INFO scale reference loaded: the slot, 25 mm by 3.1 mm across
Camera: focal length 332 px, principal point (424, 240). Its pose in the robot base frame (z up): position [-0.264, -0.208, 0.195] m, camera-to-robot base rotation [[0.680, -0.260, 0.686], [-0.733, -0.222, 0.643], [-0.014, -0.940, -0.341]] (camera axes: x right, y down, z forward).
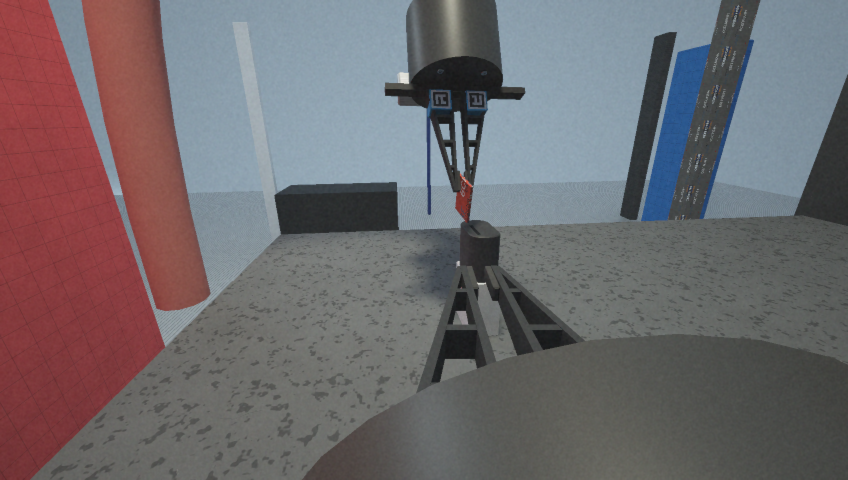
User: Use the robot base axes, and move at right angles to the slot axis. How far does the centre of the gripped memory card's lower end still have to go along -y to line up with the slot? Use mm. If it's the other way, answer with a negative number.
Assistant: 11.8

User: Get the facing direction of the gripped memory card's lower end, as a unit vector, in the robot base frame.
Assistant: [0.18, 0.22, -0.96]

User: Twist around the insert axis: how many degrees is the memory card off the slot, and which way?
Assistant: 10°, counterclockwise

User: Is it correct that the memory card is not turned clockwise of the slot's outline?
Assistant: Yes

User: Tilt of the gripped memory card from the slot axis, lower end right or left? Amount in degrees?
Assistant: left, 4°

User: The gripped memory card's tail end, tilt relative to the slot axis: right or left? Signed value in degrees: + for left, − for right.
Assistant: -4

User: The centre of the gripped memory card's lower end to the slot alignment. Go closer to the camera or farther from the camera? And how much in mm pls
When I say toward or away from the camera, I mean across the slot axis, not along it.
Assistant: Unclear from this view: somewhere between 13.0 mm closer and 2.0 mm closer. I'd look again from closer, or from another side.

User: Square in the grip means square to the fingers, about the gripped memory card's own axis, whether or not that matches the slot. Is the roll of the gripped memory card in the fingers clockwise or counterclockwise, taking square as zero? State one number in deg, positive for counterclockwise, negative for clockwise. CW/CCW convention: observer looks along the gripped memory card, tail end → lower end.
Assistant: 10

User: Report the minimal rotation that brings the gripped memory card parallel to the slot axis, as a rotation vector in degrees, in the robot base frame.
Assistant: [-13, 10, 0]

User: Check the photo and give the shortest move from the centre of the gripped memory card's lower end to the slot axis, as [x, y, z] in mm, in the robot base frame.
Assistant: [2.1, -11.8, 0.0]

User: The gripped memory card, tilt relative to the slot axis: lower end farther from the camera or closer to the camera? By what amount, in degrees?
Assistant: farther, 16°

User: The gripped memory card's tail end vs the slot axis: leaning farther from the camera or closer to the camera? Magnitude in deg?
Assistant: closer, 16°

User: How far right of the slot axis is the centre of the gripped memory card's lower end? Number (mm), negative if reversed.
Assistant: -10.9

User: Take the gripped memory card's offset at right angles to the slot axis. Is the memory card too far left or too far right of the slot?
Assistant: left

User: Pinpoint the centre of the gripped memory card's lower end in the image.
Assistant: (461, 215)

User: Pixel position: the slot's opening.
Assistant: (474, 229)

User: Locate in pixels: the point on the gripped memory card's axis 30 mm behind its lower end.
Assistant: (465, 182)

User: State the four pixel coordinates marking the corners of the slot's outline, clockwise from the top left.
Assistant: (468, 225), (472, 225), (481, 234), (477, 234)

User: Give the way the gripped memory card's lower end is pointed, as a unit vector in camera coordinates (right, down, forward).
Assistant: [-0.02, 0.81, 0.59]

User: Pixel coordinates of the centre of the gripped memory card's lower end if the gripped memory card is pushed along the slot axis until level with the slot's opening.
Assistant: (461, 227)

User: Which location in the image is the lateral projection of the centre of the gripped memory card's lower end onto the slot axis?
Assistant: (475, 217)
